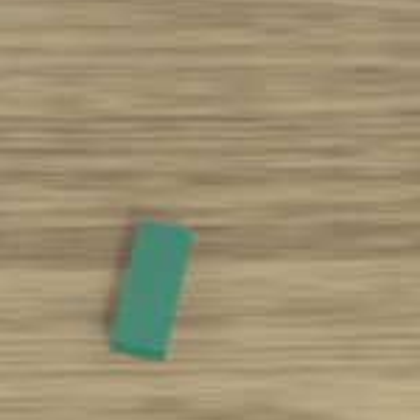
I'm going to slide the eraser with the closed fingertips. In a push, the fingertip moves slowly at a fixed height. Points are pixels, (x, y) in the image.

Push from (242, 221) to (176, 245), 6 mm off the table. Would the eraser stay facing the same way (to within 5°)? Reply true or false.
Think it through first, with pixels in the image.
In the image, it goes mostly left.
The center of mass is at (151, 290).
The push's line passes above the center of mass.
Pushing left, above the center of mass, turns it counterclockwise.
Answer: false
